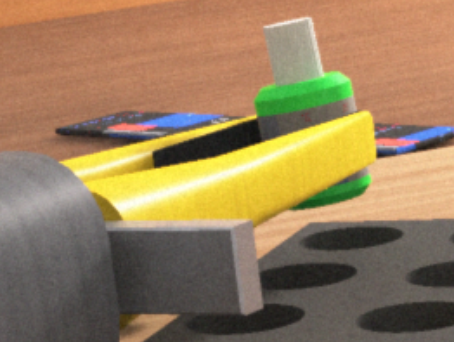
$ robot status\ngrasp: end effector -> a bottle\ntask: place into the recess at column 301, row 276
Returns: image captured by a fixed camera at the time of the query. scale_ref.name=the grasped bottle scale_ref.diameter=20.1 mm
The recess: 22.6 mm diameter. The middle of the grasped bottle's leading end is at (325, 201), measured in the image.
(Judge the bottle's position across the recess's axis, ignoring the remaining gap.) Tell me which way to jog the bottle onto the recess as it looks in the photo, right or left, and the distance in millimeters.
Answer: Left, 6.4 millimeters

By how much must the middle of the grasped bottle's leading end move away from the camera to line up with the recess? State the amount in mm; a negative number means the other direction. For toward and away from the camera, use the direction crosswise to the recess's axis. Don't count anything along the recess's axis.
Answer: -11.9

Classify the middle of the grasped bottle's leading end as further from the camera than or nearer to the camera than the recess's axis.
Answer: Further

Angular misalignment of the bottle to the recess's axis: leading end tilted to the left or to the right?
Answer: Right

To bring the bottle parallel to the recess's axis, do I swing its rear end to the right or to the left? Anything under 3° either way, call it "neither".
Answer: Right

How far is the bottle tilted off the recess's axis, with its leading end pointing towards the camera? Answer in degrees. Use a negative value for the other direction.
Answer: 4

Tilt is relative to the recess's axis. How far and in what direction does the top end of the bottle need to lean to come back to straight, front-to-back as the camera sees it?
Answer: 4° toward the camera

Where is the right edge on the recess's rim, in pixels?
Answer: (357, 270)

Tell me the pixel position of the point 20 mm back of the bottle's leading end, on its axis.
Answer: (305, 105)

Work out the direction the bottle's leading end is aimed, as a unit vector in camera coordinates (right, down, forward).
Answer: [0.21, 0.96, 0.17]

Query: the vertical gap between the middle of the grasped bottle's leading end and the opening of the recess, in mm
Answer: 12.5 mm

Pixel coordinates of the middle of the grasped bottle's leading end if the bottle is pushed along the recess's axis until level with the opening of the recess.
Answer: (331, 260)
